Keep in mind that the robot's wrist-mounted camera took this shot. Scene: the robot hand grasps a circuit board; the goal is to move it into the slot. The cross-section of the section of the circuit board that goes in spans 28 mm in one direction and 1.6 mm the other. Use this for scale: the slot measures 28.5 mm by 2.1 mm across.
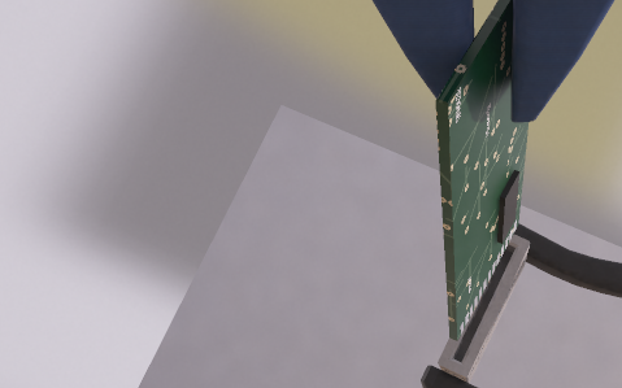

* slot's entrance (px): [484, 302]
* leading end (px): [485, 279]
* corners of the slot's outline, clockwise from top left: [507, 243], [515, 247], [461, 362], [452, 358]
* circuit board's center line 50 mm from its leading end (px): [491, 104]
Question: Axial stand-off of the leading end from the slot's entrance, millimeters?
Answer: Hard to tell when looking along the axis: roughly 11 to 29 mm. A look from the side would settle it.
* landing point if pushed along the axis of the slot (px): [484, 302]
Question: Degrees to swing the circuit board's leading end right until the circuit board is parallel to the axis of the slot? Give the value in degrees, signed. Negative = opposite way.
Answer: +0.5
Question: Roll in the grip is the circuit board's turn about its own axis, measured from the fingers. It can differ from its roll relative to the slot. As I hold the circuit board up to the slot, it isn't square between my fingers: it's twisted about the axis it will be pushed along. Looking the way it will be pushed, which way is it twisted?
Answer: Clockwise
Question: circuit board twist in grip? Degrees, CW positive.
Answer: +24.5°
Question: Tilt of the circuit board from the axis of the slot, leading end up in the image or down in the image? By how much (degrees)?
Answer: down, 16.1 deg
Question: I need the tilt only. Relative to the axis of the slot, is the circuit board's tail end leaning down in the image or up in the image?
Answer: up
